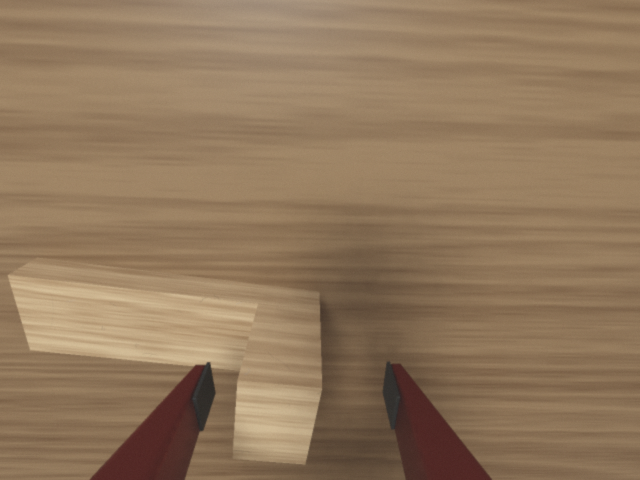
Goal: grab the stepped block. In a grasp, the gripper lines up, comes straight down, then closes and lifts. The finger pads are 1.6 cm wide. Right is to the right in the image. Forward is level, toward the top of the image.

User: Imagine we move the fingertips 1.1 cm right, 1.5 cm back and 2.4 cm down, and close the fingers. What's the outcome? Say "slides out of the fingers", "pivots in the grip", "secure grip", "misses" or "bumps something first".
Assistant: bumps something first

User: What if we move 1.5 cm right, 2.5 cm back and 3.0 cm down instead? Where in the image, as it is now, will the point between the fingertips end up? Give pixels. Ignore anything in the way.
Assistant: (333, 364)

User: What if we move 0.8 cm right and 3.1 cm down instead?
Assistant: (320, 322)

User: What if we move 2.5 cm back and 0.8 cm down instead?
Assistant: (301, 403)

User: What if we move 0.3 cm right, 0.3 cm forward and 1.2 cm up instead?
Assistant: (305, 400)

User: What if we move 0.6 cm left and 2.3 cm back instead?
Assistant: (285, 418)

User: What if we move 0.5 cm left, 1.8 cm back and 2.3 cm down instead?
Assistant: (292, 365)

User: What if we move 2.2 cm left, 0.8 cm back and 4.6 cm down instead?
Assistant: (260, 317)

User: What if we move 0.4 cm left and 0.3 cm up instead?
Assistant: (287, 383)
